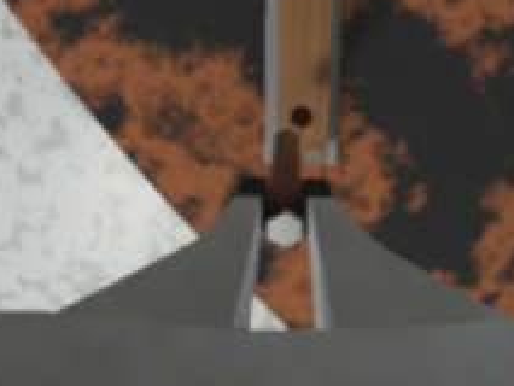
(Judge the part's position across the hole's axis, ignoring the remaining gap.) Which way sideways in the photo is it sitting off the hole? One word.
left
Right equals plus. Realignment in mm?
6.3 mm
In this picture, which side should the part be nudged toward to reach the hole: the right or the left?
It should be nudged toward the right.
